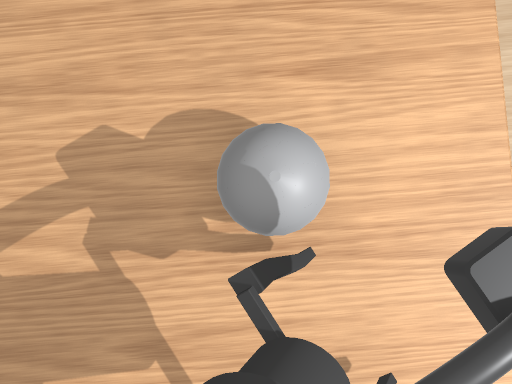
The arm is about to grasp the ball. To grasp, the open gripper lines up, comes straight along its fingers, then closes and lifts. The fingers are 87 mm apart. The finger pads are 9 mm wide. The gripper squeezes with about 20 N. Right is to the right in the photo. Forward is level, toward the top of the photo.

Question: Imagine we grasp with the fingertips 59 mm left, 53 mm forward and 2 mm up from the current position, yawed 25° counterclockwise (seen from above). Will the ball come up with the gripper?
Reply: No.
